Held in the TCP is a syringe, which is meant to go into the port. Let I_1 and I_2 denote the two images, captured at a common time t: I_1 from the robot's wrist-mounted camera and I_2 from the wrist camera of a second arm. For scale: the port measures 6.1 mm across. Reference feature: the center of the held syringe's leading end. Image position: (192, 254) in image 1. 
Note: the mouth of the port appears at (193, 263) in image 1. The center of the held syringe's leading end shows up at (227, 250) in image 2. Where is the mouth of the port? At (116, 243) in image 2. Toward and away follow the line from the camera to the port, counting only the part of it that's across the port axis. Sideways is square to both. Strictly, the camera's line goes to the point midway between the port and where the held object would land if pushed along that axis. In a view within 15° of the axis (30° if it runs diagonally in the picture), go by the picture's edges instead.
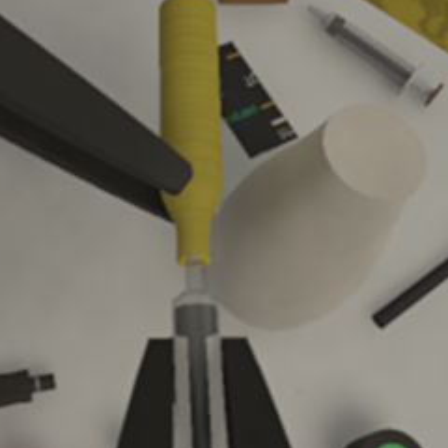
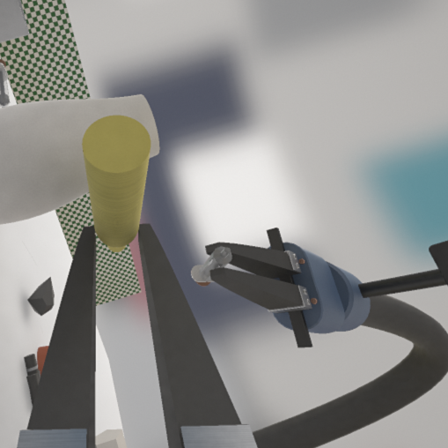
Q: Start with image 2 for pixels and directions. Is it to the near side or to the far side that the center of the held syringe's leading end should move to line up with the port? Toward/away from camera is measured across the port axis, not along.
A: near side

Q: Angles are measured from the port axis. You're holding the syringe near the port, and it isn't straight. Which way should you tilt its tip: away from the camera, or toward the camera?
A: away

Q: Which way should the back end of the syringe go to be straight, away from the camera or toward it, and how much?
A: Toward the camera, 1.7 degrees.
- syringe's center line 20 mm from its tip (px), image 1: (196, 330)
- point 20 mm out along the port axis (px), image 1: (194, 318)
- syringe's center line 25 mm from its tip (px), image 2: (218, 260)
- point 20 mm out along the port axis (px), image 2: (116, 252)
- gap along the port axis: 20 mm
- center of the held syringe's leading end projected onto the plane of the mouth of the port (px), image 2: (236, 240)
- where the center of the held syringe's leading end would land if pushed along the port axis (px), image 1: (191, 183)
